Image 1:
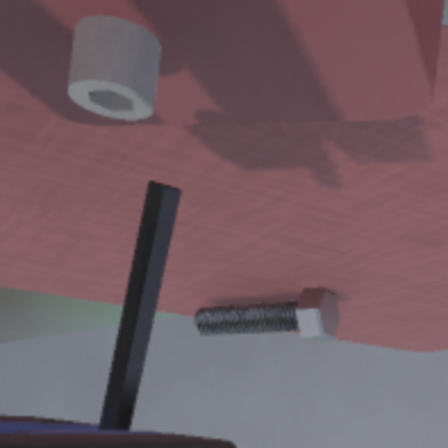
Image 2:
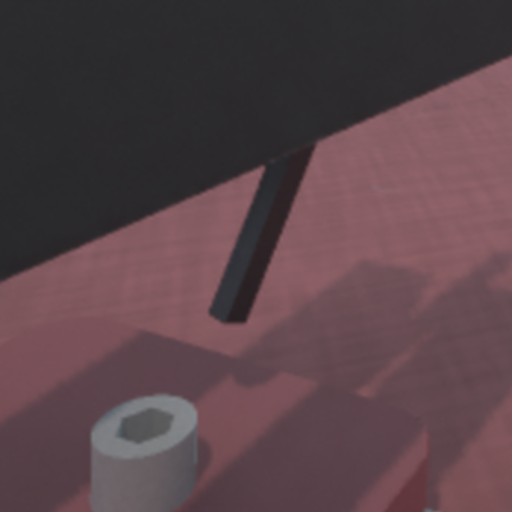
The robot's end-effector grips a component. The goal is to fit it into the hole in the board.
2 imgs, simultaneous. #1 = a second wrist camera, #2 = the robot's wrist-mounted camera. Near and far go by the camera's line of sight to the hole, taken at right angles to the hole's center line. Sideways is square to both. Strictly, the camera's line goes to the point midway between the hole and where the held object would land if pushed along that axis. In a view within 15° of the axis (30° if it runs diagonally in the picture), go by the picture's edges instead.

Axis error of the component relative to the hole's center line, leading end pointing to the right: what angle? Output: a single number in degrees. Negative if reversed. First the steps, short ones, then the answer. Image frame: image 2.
Leading end at [228, 315]
10 mm back along its center line: [262, 226]
If it were straight, that would be at [230, 225]
The difference has a component of 32.7 px to the right
At about 10.16 px/mm, that's 32.7 / 10.16 = 3.2 mm
Its rear end leans asin(3.2 / 10) = 19° that way, so its leading end points to the left
=> -19
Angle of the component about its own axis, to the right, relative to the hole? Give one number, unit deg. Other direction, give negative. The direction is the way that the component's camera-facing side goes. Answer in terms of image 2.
0
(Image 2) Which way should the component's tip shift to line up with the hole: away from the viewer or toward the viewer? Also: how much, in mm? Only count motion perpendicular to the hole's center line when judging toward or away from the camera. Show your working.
Image 2: leading end at [228, 315], hole at [145, 425]
Image 1: leading end at [165, 184], hole at [111, 100]
Let g be the gap along the axis, d the offset away from image 2's camera, and s the offset to the right in image 2
s ≈ 7.4 mm
In image 2 it looks 9.1 mm out along the axis: 0.83 g + 0.56 d - 0.02 s = 9.1
In image 1 it looks 7.5 mm across the axis (right is positive): 0.97 d - 0.26 s = 7.5
Solving: g = 4.6 mm, d = 9.7 mm
=> 9.7 mm toward
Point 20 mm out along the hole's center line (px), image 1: [89, 285]
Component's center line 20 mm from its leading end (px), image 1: [132, 342]
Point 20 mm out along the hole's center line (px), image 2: [149, 225]
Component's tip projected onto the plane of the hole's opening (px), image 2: [226, 355]
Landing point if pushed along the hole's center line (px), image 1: [169, 147]
